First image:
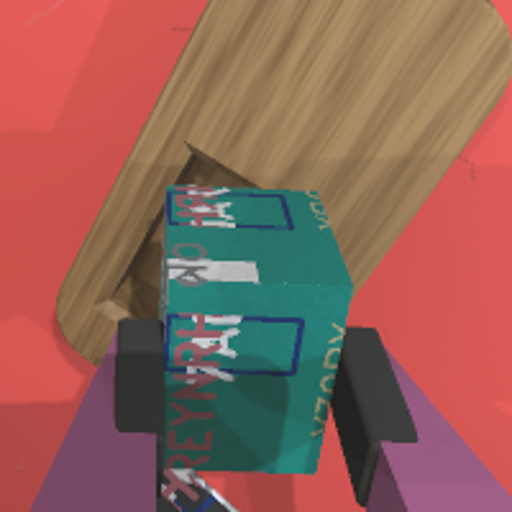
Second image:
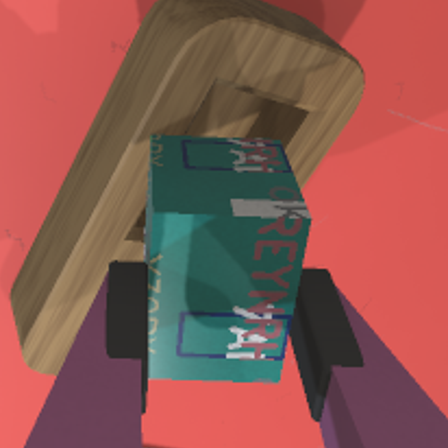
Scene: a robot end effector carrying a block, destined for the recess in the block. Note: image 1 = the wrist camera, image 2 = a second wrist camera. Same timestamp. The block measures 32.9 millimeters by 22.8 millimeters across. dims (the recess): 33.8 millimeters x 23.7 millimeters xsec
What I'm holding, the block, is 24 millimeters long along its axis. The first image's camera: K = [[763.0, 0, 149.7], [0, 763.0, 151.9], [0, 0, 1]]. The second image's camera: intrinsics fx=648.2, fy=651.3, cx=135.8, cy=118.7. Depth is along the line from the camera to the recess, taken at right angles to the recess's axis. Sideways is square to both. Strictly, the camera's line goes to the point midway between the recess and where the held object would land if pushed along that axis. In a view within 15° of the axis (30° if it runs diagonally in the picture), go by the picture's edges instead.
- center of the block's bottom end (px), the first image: (231, 277)
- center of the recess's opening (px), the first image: (202, 271)
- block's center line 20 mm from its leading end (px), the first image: (244, 364)
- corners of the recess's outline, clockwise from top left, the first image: (188, 156), (313, 233), (215, 378), (105, 304)
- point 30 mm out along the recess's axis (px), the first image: (142, 365)
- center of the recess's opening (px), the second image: (225, 175)
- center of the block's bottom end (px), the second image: (206, 215)
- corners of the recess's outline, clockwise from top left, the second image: (219, 89), (315, 116), (230, 245), (137, 233)
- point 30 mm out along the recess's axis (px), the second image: (306, 292)
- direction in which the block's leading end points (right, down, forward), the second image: [0.01, -0.45, 0.89]
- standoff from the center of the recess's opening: 6 mm
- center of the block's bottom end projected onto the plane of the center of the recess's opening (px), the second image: (194, 193)
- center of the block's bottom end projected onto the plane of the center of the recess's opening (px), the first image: (240, 261)
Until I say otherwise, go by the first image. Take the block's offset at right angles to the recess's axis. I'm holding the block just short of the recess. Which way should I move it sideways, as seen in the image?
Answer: Left.
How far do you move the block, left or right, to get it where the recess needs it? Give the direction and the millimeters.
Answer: 5 mm left
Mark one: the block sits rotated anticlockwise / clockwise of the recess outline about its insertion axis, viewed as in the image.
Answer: anticlockwise
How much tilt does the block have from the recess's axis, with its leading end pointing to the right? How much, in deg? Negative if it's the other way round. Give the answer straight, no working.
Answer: -21.1
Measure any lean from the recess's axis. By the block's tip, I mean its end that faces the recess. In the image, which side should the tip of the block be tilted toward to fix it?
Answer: Right
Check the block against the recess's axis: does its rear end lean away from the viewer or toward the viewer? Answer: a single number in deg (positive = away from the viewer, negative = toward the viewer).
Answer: 0.0
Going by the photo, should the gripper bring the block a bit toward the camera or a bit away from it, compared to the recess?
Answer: A bit away from the camera, 5 mm.
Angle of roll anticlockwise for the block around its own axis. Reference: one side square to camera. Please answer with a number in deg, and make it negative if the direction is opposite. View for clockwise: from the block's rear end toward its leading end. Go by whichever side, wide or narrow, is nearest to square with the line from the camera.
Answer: -12.2
